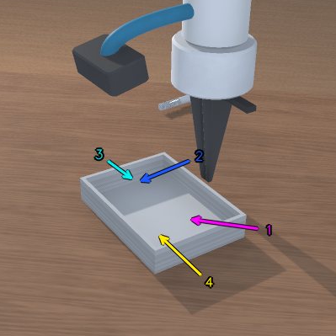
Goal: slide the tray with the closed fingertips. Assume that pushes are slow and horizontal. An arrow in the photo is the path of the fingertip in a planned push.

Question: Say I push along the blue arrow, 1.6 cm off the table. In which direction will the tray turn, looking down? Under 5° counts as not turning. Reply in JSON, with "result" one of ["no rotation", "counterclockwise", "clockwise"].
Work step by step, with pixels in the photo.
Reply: The push goes from (188, 161) to (141, 180).
In the photo, it goes mostly left.
The center of mass is at (160, 210). Projected to the push's height, it's at (160, 203).
The push's line passes above the center of mass.
Pushing left, above the center of mass, turns it counterclockwise.
Answer: {"result": "counterclockwise"}
